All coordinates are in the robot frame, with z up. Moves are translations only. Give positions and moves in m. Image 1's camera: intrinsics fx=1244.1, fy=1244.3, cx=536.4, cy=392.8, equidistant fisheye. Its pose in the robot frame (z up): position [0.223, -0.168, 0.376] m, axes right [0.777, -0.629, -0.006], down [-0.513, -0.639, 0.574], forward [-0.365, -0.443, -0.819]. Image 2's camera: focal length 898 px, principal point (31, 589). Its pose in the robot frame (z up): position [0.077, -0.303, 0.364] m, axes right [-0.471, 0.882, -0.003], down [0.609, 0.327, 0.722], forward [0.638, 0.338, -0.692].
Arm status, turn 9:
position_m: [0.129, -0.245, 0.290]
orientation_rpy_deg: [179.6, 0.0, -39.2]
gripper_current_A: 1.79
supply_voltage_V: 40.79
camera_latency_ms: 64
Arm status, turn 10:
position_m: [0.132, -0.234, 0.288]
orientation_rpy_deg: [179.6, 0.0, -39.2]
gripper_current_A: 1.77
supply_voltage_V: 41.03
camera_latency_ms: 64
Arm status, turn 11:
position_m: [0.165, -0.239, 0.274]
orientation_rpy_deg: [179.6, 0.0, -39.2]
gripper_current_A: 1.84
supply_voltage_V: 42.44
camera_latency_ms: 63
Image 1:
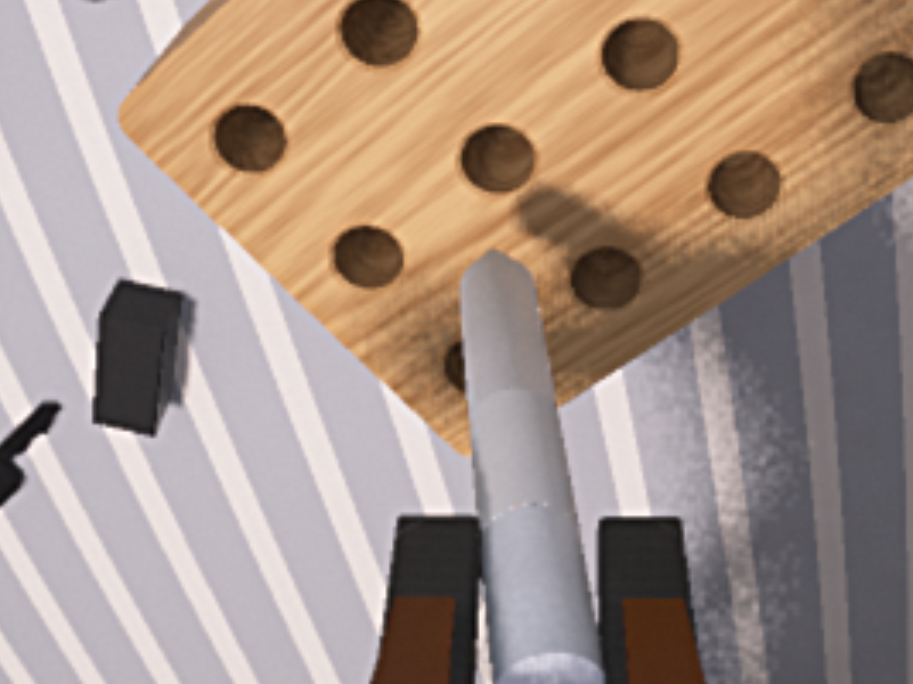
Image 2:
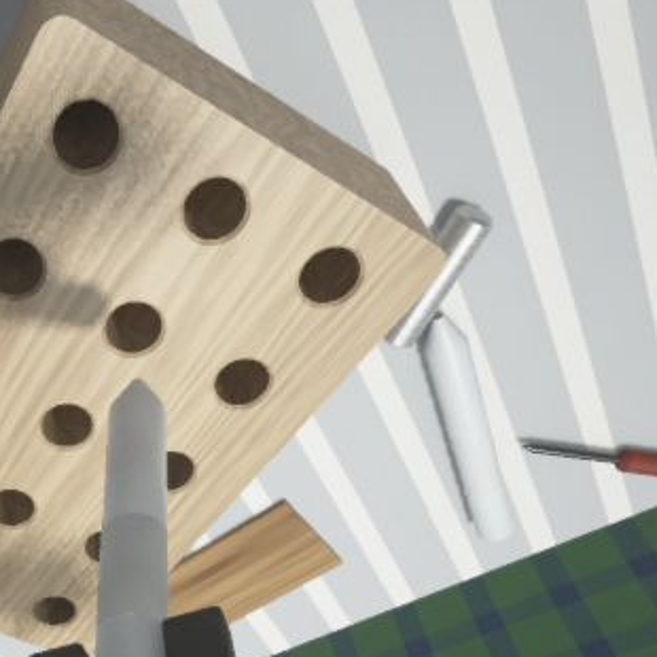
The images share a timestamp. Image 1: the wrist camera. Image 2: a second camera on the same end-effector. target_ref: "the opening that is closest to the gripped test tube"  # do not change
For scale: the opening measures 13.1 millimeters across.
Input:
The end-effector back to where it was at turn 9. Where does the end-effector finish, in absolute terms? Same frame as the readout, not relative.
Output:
[0.129, -0.245, 0.290]
